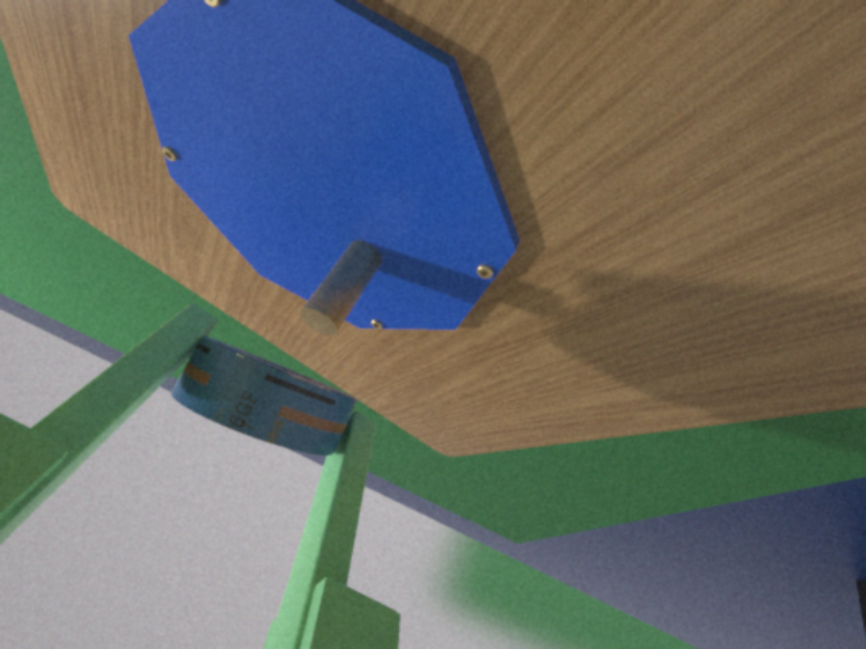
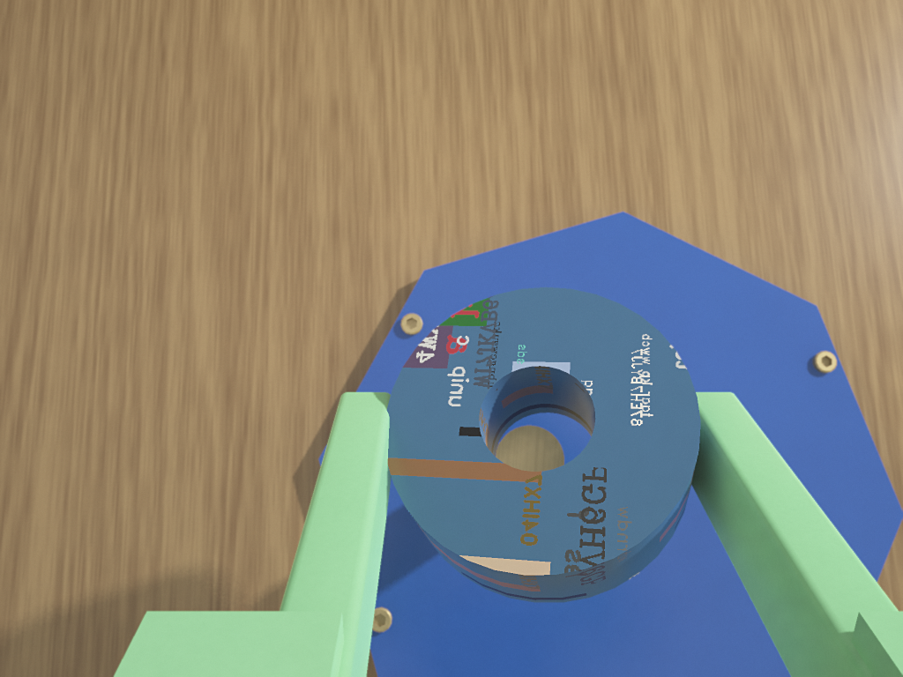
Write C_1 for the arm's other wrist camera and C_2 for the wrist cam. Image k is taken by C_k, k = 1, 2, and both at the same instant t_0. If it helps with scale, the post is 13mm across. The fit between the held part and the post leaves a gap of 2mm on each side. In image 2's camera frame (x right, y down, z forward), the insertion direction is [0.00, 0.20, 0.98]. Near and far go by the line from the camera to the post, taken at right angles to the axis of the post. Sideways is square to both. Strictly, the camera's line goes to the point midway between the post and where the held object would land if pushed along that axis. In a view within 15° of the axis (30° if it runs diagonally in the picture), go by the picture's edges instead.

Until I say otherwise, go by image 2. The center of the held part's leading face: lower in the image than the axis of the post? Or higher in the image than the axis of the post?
lower
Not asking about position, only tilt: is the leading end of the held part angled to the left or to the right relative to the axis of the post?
right
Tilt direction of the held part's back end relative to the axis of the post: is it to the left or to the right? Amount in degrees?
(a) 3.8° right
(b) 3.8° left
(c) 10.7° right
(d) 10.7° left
d
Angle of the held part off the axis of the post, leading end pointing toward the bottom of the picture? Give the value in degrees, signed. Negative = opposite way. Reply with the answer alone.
18.9
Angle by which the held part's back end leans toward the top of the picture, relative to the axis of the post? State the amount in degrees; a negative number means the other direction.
18.9
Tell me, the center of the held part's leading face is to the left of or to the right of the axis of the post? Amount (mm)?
1 mm right
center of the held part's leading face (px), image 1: (284, 368)
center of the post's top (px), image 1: (318, 322)
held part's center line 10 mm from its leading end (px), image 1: (268, 400)
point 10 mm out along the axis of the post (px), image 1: (301, 346)
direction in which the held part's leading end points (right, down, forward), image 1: [0.38, -0.90, 0.20]
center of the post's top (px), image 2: (530, 459)
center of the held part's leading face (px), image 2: (545, 459)
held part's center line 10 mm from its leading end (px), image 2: (540, 434)
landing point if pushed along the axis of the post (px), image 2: (533, 465)
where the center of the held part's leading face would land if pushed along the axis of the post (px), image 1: (318, 320)
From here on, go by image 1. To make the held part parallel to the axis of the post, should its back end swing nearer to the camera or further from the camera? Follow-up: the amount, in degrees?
20.1° nearer
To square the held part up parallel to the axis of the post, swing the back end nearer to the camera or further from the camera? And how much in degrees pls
20.1° nearer
